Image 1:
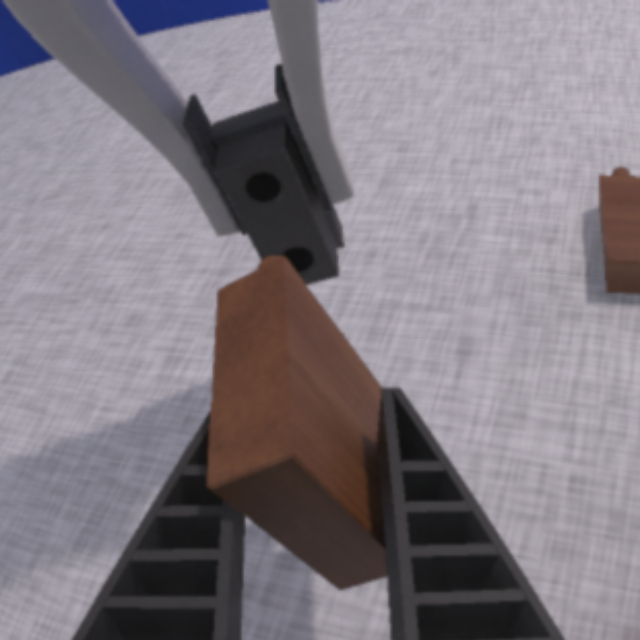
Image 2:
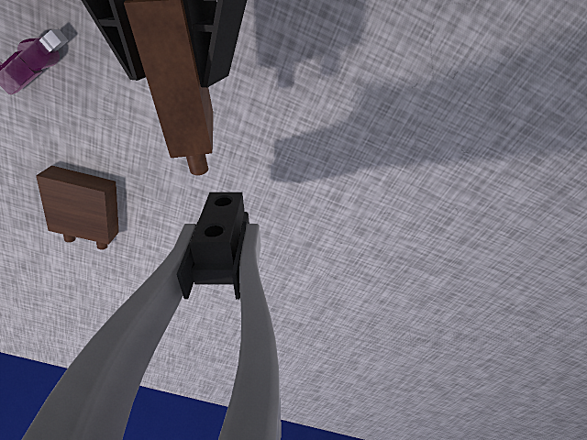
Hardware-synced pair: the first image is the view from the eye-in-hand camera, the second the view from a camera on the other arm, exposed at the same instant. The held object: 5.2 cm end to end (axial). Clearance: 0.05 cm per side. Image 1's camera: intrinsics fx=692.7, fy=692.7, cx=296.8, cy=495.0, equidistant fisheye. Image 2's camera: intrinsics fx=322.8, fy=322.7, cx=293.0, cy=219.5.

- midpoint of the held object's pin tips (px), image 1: (303, 304)
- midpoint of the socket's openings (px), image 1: (281, 227)
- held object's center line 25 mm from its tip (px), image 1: (310, 398)
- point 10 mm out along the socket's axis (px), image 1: (280, 254)
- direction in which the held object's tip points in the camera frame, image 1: [-0.04, -0.83, 0.56]
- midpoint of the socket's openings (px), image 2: (218, 214)
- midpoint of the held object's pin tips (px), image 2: (200, 158)
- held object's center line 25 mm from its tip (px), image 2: (185, 92)
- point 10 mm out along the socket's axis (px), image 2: (215, 194)
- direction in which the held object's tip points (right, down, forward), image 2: [0.04, 0.79, 0.61]
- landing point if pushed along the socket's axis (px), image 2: (210, 210)
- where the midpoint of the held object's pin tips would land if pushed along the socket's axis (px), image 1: (301, 230)
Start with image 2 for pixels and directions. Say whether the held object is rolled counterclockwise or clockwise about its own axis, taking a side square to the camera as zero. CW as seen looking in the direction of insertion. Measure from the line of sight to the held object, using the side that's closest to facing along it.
clockwise
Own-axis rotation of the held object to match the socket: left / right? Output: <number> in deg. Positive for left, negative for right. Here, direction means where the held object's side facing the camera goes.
11
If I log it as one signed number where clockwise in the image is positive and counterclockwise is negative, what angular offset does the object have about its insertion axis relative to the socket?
-11°
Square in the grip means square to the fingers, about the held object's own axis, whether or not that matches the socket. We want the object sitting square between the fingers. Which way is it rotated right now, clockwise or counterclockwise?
Right now it's rotated counterclockwise, by 29°.
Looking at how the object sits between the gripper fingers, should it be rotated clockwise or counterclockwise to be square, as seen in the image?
Clockwise
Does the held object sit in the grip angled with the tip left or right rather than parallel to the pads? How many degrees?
2 degrees right
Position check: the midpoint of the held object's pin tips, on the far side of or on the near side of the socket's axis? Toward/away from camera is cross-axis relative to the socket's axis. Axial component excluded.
far side
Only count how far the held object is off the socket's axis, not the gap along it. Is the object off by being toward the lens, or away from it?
Away from the lens, 4 mm.
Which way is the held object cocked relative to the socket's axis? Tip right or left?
right
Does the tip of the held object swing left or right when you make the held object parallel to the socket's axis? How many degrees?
2 degrees left
